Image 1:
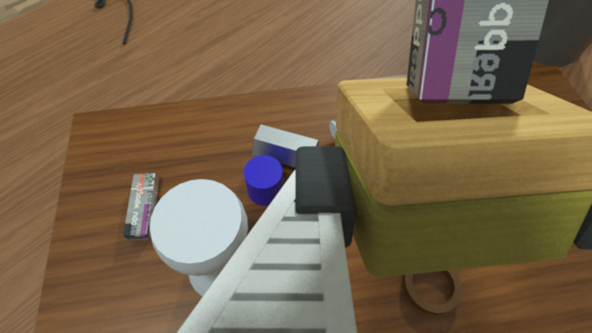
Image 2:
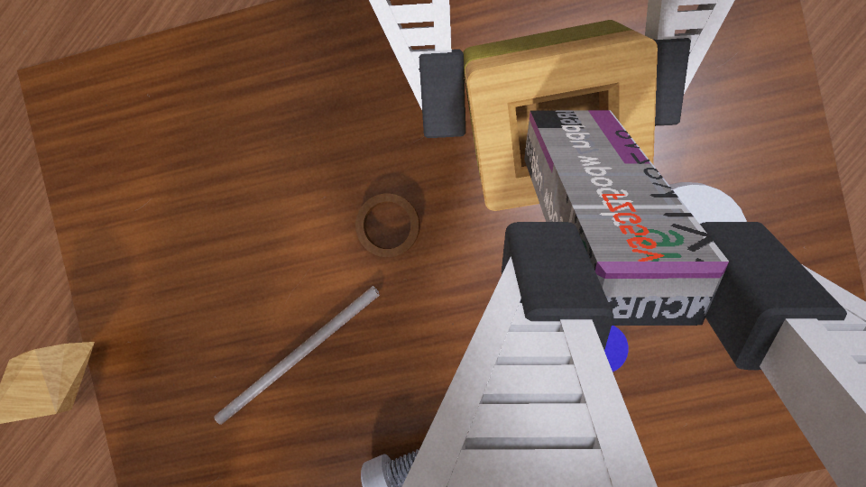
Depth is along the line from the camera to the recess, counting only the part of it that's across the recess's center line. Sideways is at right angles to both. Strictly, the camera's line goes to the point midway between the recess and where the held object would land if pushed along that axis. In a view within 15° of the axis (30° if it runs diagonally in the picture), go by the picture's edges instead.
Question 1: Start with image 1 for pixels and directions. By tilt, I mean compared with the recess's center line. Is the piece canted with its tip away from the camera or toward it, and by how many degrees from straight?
Tip toward the camera, 4°
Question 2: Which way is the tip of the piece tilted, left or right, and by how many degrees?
Right, 2 degrees
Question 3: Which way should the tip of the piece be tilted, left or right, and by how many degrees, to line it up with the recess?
Left, 2 degrees
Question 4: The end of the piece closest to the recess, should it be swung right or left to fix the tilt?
It should be swung left.
